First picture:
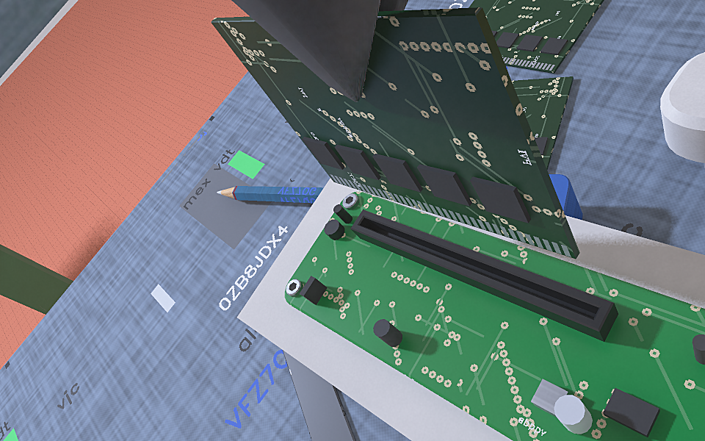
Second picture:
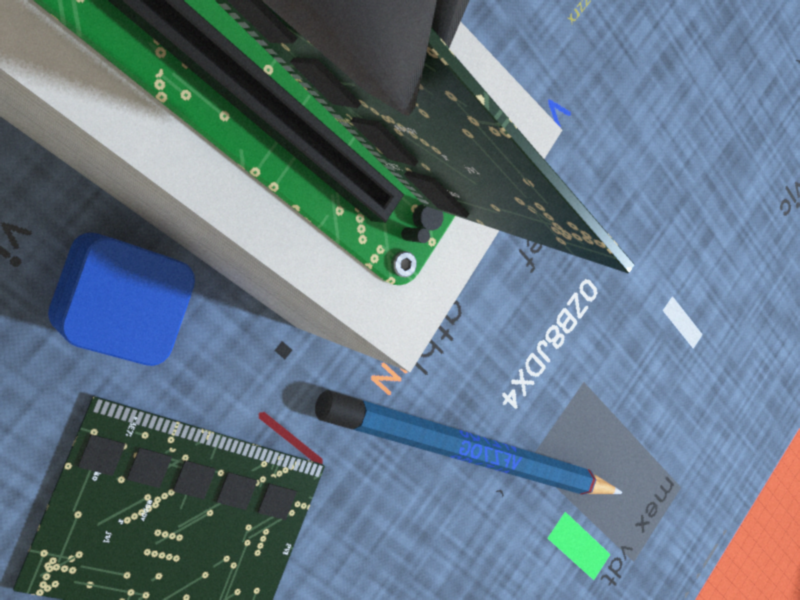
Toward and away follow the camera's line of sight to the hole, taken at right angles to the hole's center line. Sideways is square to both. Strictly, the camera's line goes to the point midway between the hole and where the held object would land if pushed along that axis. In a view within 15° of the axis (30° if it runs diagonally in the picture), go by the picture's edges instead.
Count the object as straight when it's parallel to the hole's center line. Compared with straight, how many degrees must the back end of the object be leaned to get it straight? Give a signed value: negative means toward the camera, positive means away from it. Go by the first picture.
-7°

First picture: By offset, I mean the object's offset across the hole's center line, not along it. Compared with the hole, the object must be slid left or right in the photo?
Left

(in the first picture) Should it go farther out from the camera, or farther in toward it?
Farther out from the camera, 2 mm.
